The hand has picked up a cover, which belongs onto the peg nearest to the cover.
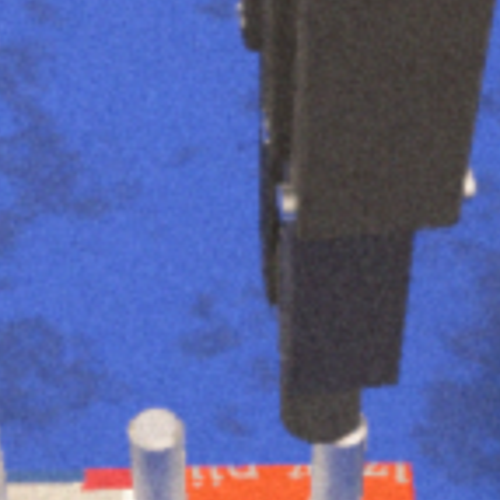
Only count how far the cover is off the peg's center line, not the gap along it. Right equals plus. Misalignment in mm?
-3 mm
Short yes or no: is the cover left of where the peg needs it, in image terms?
Yes
